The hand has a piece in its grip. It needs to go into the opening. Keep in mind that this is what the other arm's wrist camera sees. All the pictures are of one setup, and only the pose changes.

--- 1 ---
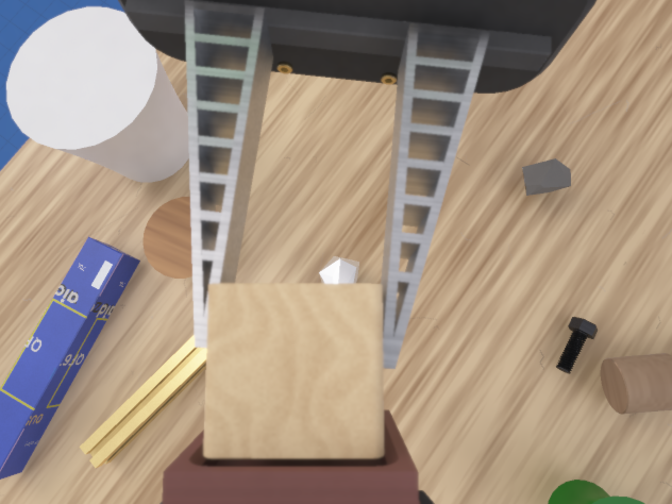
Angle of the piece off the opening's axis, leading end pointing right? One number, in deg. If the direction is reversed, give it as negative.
0
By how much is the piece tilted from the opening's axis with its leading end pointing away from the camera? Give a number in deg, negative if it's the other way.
0
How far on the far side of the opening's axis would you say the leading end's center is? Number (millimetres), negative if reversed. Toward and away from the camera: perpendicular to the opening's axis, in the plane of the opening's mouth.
0.1
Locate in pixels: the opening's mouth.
(299, 434)
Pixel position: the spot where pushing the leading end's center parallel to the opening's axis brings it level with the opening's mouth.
(299, 434)
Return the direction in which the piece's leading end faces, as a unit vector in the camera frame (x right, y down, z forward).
[0.00, 0.99, -0.12]

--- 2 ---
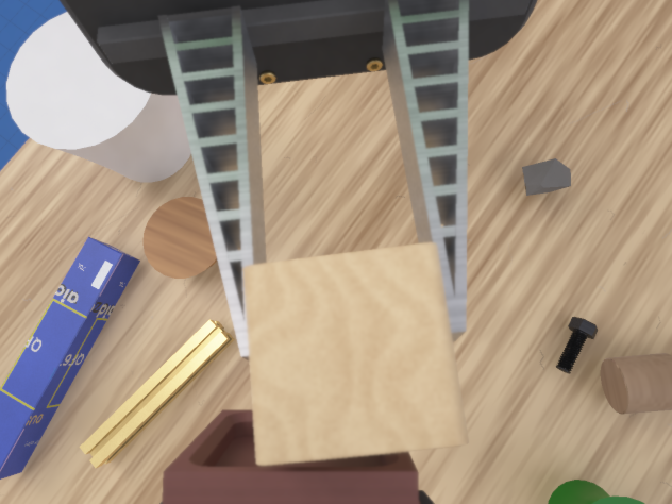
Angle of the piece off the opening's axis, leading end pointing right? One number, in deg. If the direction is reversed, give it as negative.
6
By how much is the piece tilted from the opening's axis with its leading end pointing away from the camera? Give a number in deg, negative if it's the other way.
-7
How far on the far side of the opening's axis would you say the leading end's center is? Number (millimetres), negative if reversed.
-15.6
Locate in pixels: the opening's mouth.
(299, 434)
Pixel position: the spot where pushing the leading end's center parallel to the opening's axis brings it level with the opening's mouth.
(364, 457)
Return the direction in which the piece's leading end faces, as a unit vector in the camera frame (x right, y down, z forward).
[0.11, 0.97, -0.22]

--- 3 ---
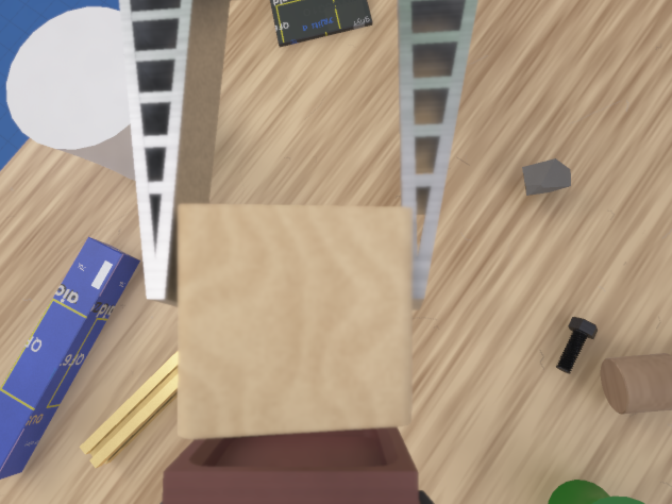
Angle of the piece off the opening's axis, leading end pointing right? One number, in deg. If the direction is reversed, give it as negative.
0
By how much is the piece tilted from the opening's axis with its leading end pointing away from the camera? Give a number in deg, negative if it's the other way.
6
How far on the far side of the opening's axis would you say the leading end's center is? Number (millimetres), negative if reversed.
-22.9
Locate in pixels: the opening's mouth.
(299, 434)
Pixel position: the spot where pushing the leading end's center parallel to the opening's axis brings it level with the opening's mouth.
(291, 471)
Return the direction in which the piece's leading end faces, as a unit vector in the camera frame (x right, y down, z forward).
[0.00, 1.00, 0.00]

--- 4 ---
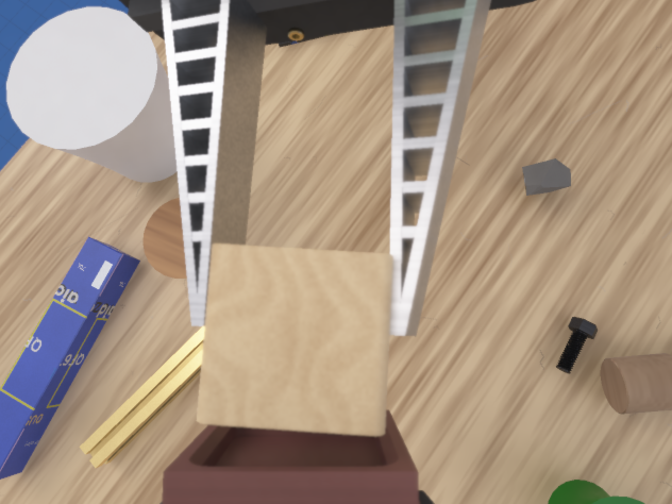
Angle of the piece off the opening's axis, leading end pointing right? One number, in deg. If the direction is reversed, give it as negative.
-4
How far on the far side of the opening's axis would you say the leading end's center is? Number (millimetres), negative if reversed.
-4.9
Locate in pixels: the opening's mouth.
(299, 434)
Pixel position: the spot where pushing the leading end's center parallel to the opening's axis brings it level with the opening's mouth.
(297, 440)
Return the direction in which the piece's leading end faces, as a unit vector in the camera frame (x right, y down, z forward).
[-0.06, 0.99, -0.11]
